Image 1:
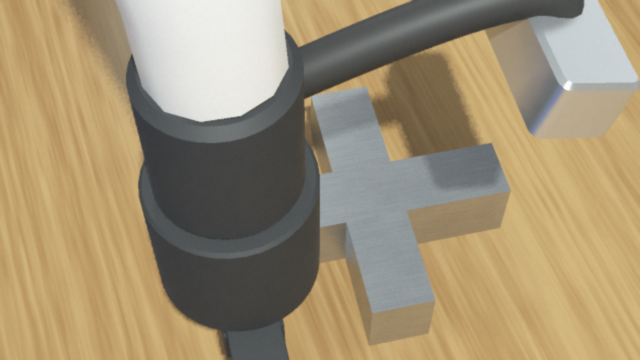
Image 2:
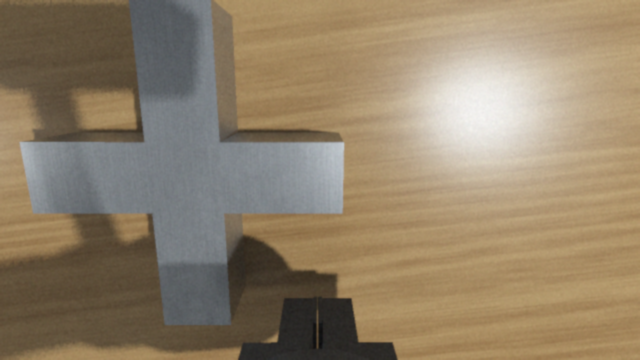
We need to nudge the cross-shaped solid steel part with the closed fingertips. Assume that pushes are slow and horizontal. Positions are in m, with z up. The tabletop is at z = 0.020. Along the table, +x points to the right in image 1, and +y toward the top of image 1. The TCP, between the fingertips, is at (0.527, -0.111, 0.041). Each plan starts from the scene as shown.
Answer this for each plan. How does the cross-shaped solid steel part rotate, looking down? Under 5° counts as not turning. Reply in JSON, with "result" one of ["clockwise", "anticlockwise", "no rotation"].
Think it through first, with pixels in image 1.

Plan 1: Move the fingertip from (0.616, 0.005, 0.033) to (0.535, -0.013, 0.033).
Center of mass: (367, 210)
Path: (446, 114) to (276, 145)
Looking along the push, its line passes 0.045 m right of the center of mass.
Pushing on the right turns it counterclockwise.
Answer: {"result": "anticlockwise"}

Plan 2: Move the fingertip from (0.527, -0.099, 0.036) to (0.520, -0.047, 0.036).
Center of mass: (367, 210)
Path: (251, 309) to (239, 202)
Looking along the push, its line passes 0.056 m left of the center of mass.
Pushing on the left turns it clockwise.
Answer: {"result": "clockwise"}

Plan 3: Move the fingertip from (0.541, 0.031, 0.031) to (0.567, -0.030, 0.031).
Center of mass: (367, 210)
Path: (291, 74) to (345, 176)
The line of the push goes through the center of mass.
That leaves almost no lever to turn it.
Answer: {"result": "no rotation"}

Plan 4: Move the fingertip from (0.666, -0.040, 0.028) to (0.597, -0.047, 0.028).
Center of mass: (367, 210)
Path: (562, 198) to (411, 212)
Looking along the push, its line passes 0.001 m right of the center of mass.
That leaves almost no lever to turn it.
Answer: {"result": "no rotation"}

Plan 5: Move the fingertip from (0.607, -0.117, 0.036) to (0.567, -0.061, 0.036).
Center of mass: (367, 210)
Path: (446, 349) to (347, 230)
Looking along the push, its line passes 0.014 m left of the center of mass.
Pushing on the left turns it clockwise.
Answer: {"result": "clockwise"}

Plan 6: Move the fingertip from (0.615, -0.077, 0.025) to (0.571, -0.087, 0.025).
Center of mass: (367, 210)
Path: (456, 274) to (355, 295)
Looking along the push, its line passes 0.034 m left of the center of mass.
Pushing on the left turns it clockwise.
Answer: {"result": "clockwise"}
